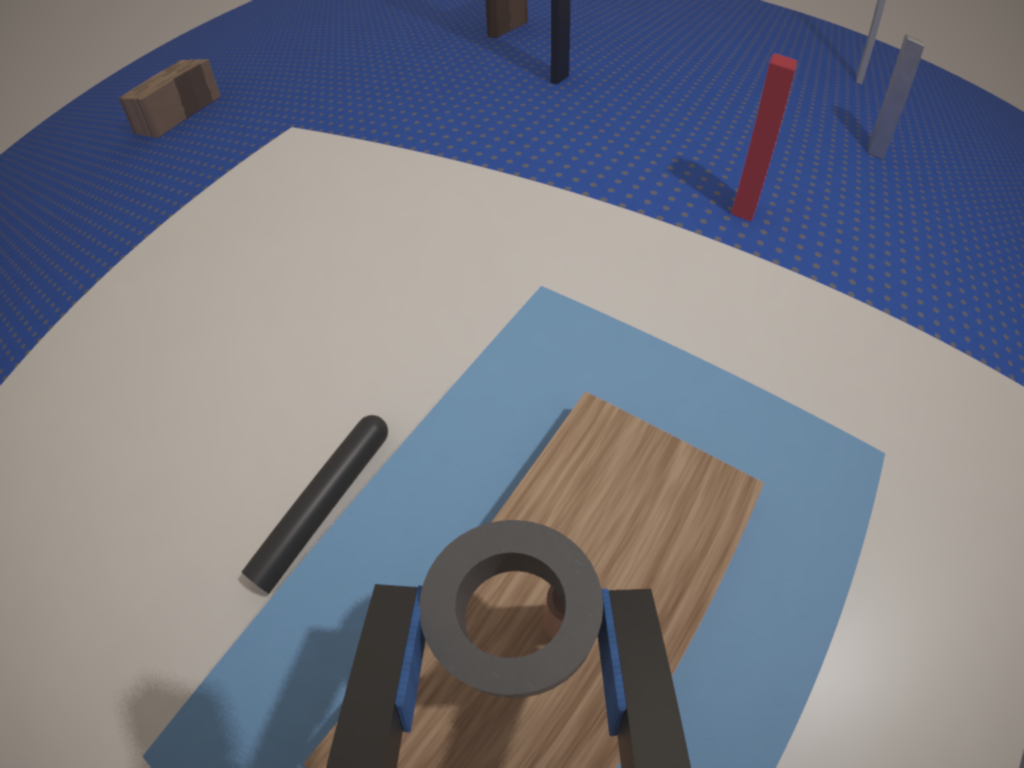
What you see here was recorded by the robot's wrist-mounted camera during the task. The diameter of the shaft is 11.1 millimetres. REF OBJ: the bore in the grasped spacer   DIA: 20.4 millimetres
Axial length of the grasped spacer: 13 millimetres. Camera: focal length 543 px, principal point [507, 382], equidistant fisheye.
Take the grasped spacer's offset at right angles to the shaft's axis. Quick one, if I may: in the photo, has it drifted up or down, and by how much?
Down, 4.6 mm
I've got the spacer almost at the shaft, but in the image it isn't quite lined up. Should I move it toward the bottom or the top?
top
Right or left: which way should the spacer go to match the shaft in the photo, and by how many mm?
Right, 12.3 mm
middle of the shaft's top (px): [573, 596]
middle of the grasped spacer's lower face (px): [514, 617]
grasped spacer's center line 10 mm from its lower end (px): [511, 607]
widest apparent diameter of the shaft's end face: 41 px
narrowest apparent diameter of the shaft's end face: 39 px
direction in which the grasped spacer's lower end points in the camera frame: [0.08, 0.59, 0.80]
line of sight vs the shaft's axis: 14°
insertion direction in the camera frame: [0.04, 0.59, 0.81]
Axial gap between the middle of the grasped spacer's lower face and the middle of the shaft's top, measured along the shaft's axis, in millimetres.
Unclear when looking along the axis: probably 0 to 4 mm. A look from the side would settle it.
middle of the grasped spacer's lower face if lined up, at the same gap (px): [573, 594]
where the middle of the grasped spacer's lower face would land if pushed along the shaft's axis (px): [514, 619]
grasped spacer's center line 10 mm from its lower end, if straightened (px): [513, 607]
